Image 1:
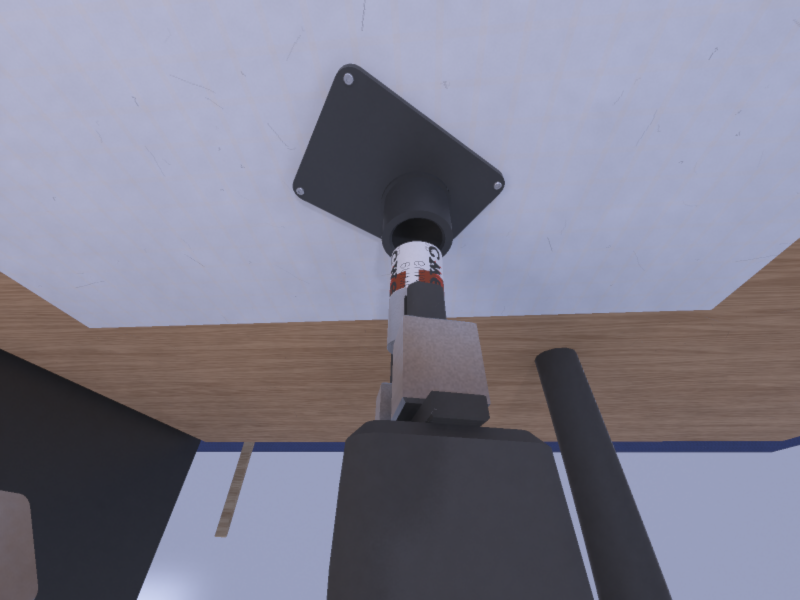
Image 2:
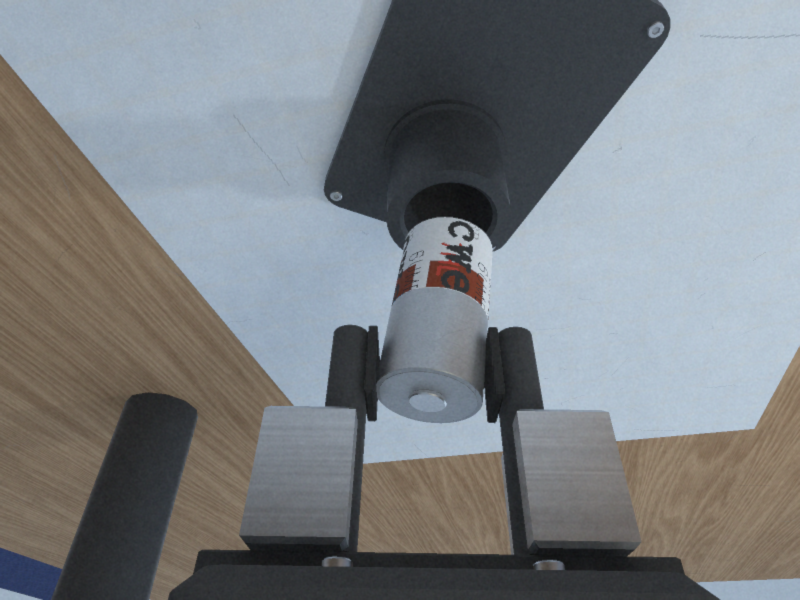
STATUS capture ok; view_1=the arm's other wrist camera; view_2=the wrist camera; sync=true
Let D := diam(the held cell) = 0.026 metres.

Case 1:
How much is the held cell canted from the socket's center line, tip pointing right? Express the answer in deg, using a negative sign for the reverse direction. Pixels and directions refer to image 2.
+8
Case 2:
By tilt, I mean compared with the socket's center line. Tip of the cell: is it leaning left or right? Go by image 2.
Right.
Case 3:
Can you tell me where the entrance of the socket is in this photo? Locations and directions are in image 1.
[417, 240]
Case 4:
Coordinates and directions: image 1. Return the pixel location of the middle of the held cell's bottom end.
[416, 258]
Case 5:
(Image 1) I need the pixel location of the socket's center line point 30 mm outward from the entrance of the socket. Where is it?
[418, 281]
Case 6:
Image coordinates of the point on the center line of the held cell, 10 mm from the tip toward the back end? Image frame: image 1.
[416, 273]
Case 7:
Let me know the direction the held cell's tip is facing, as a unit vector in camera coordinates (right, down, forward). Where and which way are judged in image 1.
[0.03, -0.85, 0.53]
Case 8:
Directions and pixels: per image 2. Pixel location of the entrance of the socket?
[448, 221]
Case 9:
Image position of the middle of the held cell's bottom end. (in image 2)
[448, 249]
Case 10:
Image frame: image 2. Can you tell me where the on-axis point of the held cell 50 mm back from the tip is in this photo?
[427, 398]
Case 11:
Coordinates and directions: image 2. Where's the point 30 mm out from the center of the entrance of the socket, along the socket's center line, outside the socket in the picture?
[452, 294]
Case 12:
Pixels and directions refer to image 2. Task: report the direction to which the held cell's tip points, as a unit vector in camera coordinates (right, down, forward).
[0.15, -0.77, 0.62]
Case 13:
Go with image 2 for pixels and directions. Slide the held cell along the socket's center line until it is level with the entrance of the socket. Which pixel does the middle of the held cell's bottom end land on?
[446, 219]
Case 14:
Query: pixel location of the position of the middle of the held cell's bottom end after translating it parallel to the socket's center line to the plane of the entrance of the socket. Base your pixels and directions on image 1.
[416, 241]
